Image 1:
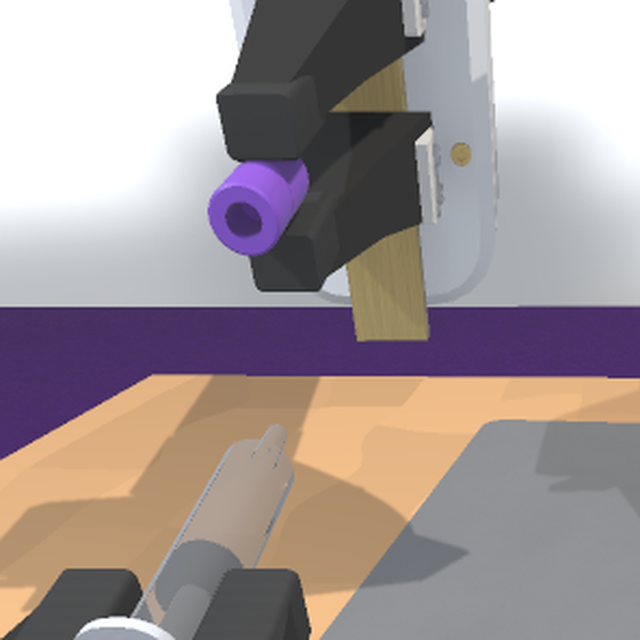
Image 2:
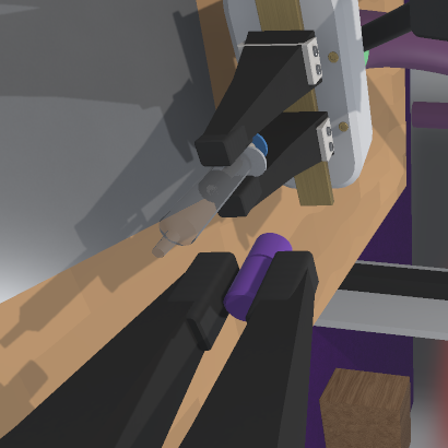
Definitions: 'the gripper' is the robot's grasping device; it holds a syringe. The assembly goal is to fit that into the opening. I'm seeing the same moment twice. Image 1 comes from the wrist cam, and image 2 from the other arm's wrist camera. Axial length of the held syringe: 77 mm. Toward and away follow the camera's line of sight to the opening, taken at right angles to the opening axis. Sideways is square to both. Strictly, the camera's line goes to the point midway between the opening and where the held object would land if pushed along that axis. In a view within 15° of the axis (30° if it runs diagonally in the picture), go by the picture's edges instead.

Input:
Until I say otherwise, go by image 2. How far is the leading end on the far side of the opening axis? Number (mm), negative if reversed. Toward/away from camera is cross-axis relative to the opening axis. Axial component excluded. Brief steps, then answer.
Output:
Image 2: leading end at (157, 253), opening at (274, 247)
Image 1: leading end at (278, 432), opening at (243, 220)
Let g be the gap along the axis, d the offset away from image 2's camera, and s the offset to the right in image 2
s ≈ -22.8 mm
In image 2 it looks -14.1 mm out along the axis: 0.63 g - 0.77 d - 0.1 s = -14.1
In image 1 it looks 21.5 mm out along the axis: 0.36 g + 0.93 d - 0.06 s = 21.5
Solving: g = 0.3 mm, d = 21.5 mm
Answer: 21.5

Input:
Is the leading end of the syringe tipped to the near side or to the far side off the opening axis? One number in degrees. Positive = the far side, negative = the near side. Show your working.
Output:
Leading end at (157, 253)
50 mm back along its center line: (226, 174)
If it were straight, that would be at (224, 168)
The difference has a component of 3.8 px to the far side
At about 2.38 px/mm, that's 3.8 / 2.38 = 1.6 mm
Its tail end leans asin(1.6 / 50) = 2° that way, so its leading end points to the near side
Answer: -2

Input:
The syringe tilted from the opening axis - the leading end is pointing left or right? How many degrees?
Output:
2° left
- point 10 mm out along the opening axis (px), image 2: (284, 226)
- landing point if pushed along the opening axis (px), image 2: (157, 253)
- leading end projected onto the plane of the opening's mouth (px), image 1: (278, 432)
